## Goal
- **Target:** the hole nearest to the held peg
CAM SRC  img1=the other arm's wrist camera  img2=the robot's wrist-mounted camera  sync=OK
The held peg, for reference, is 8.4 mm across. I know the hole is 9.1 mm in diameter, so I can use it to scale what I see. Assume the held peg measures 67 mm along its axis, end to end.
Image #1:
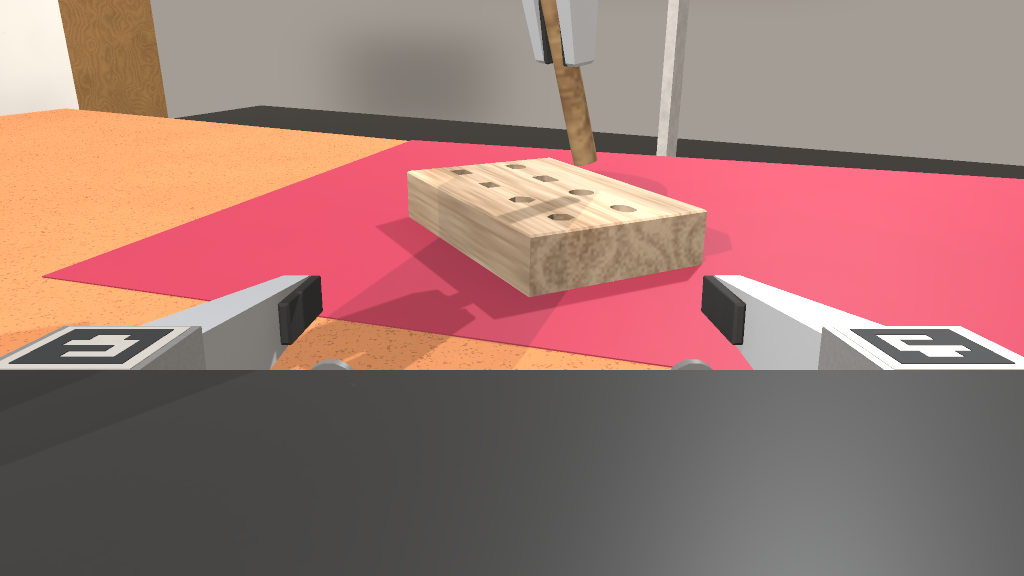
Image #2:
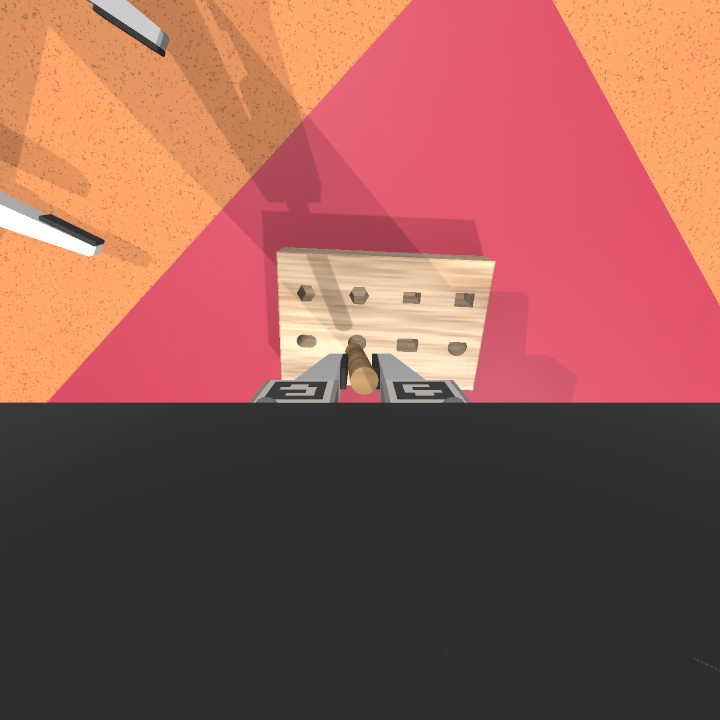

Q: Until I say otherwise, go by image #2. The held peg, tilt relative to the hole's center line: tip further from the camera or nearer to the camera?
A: further
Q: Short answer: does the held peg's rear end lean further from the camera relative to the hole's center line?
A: no
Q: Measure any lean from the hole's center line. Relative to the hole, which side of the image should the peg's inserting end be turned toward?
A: Right
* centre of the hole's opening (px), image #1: (581, 192)
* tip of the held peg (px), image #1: (585, 161)
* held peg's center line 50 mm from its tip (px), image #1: (556, 13)
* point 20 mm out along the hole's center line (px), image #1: (583, 135)
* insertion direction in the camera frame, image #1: [-0.01, 0.93, 0.36]
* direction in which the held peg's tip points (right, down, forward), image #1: [0.23, 0.88, 0.41]
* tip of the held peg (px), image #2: (354, 351)
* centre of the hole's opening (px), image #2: (357, 343)
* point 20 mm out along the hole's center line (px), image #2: (356, 358)
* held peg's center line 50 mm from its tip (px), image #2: (360, 370)
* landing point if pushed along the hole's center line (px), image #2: (354, 343)
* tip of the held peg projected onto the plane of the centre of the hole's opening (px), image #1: (584, 193)
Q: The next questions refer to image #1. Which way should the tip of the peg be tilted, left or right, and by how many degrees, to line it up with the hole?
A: Left, 13 degrees
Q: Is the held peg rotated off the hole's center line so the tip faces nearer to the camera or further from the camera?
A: further
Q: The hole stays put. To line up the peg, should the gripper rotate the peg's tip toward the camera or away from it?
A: Rotate the tip 5° toward the camera.
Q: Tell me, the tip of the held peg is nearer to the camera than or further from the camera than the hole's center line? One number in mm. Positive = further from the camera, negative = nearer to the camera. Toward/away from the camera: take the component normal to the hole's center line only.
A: -0.9
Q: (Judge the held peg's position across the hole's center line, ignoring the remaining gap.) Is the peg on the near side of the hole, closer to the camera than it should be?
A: Yes
